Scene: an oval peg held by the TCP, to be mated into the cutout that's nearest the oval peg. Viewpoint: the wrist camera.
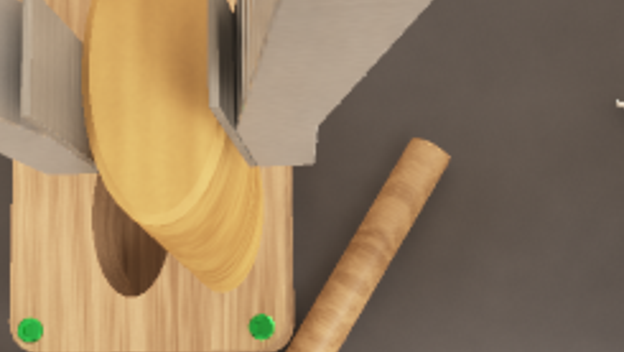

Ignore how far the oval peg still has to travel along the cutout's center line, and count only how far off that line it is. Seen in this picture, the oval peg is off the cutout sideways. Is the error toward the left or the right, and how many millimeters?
Toward the right, 24.2 mm

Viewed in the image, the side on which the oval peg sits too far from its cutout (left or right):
Right

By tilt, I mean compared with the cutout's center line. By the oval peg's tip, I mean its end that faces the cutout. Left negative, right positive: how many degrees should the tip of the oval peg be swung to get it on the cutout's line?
3°

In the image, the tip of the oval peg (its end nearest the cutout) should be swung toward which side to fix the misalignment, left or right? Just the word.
right

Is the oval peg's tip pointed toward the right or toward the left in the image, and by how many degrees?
Toward the left, 3°
